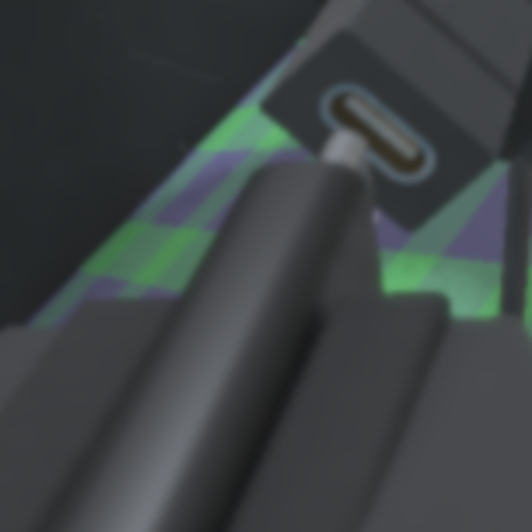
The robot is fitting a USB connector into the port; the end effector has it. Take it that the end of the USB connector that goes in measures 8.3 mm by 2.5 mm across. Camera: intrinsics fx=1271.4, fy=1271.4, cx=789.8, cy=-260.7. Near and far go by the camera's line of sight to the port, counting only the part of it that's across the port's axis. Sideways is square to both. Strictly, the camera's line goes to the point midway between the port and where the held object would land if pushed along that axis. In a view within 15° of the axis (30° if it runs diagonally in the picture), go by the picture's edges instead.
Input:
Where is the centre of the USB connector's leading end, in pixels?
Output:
(353, 181)

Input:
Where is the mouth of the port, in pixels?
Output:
(378, 133)

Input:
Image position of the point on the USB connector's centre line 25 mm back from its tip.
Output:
(205, 505)

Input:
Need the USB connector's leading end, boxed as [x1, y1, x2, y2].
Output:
[330, 129, 377, 230]

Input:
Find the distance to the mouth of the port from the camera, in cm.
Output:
10.4 cm

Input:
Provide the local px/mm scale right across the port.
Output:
13.6

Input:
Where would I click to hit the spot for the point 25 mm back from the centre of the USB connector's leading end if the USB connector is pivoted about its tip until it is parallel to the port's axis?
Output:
(199, 487)

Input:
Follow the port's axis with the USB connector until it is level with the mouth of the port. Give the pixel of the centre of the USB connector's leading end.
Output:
(386, 115)

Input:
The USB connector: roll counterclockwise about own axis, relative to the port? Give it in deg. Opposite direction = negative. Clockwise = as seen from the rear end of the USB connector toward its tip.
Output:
-42

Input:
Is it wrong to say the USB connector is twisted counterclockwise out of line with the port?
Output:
Yes

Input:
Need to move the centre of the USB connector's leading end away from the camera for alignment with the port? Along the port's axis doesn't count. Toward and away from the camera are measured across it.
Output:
yes

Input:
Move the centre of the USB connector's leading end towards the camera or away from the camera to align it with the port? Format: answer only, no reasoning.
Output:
away

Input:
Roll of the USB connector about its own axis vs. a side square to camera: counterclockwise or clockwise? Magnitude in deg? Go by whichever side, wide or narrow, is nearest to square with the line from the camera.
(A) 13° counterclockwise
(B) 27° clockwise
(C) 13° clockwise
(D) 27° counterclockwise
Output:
D

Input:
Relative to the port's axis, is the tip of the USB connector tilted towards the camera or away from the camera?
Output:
towards

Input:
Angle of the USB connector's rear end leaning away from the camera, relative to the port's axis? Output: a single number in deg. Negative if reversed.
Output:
2

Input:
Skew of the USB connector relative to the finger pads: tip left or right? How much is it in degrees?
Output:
left, 1°

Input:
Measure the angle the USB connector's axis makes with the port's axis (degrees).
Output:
3°
